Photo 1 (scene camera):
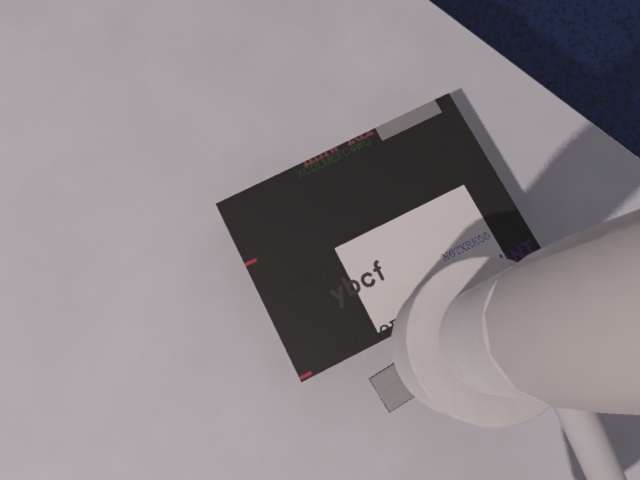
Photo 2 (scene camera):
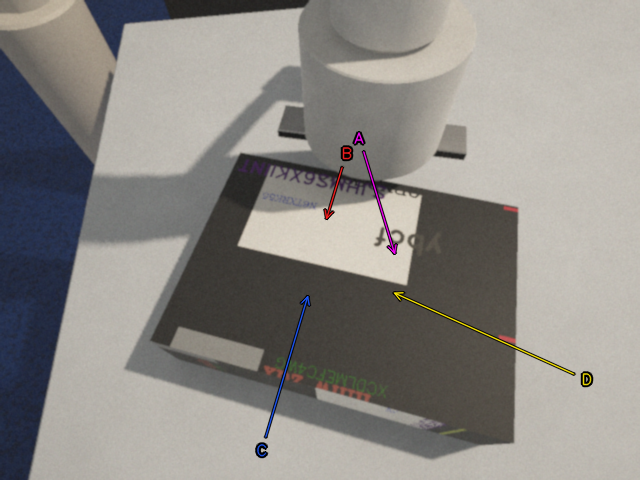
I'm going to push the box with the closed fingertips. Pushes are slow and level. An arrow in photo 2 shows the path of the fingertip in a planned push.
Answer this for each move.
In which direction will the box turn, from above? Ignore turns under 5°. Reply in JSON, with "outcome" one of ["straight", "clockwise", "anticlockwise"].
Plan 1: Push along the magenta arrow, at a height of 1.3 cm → {"outcome": "clockwise"}
